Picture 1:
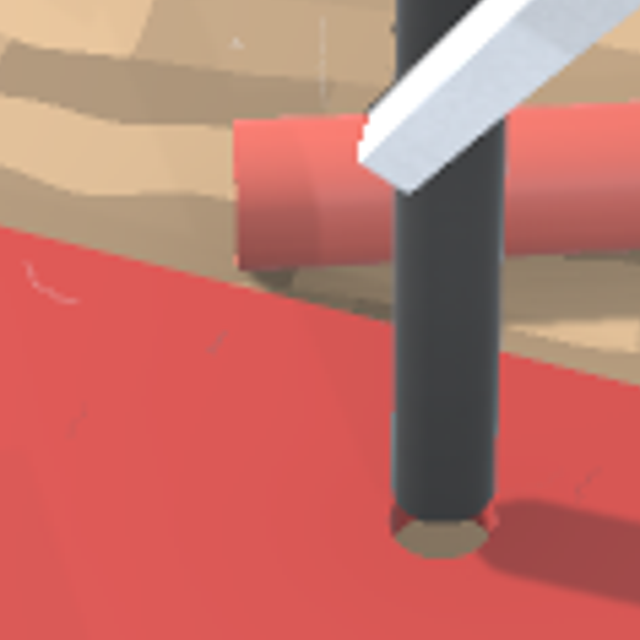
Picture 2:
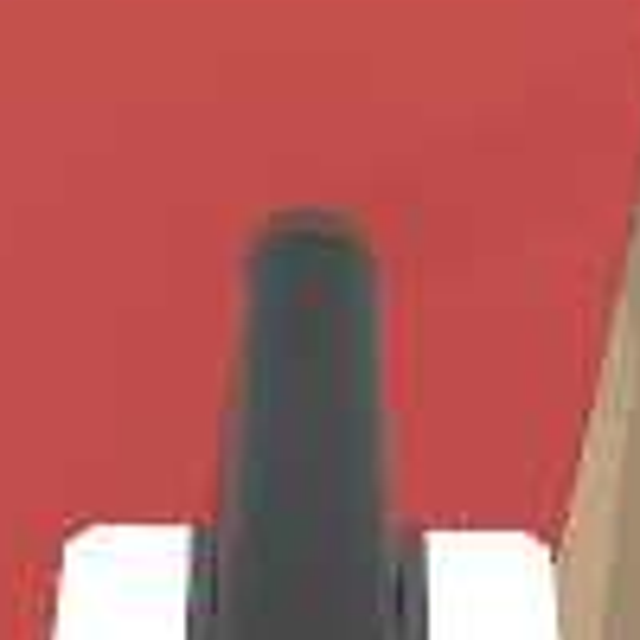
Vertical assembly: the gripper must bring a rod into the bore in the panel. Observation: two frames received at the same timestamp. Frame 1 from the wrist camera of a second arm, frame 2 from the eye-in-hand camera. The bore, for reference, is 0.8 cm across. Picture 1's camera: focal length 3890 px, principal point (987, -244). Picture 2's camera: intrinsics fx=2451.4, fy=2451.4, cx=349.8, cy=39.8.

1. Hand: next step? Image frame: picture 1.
It's lined up and straight, so guide it straight in.
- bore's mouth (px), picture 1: (442, 519)
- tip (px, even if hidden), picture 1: (443, 489)
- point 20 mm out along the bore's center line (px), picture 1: (445, 330)
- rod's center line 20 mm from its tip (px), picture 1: (447, 298)
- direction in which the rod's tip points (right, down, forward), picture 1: [-0.10, 0.80, 0.59]
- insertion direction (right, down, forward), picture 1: [-0.09, 0.80, 0.59]
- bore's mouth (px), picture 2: (311, 270)
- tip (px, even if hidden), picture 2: (312, 290)
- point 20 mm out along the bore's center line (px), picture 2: (309, 403)
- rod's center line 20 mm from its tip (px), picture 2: (310, 430)
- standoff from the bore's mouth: 0.0032 m
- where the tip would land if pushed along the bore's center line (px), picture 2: (312, 271)
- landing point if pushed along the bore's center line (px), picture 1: (443, 518)
